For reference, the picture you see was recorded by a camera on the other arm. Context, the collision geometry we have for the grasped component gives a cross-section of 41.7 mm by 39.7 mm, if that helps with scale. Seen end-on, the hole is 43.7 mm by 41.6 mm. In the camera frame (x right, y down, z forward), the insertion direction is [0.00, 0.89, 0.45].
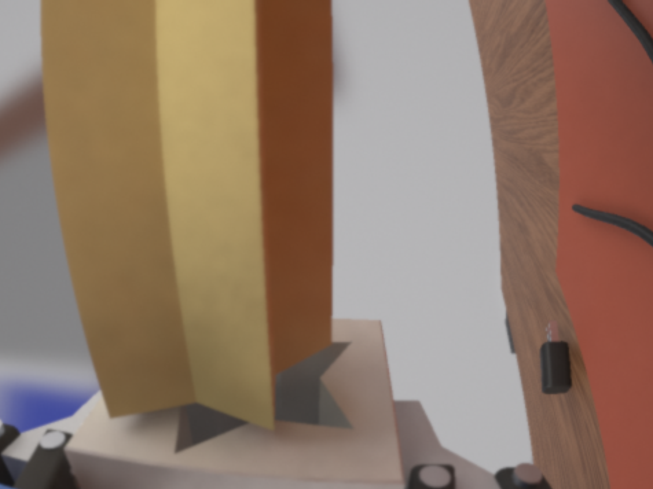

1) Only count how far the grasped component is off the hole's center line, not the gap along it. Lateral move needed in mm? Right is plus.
6.1 mm
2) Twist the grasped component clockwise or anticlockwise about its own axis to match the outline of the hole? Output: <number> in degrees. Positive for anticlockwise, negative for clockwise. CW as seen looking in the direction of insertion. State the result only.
17
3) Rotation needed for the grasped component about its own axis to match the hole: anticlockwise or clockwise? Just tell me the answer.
Anticlockwise
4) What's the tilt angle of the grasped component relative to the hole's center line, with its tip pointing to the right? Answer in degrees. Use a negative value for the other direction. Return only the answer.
1
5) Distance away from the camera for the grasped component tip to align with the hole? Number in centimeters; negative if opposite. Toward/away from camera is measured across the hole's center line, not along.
-0.13
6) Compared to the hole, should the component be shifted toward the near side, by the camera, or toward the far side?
Toward the near side, 1.3 mm.
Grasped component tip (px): (214,361)
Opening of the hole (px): (249,374)
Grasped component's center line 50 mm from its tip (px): (187,62)
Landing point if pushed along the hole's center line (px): (215,373)
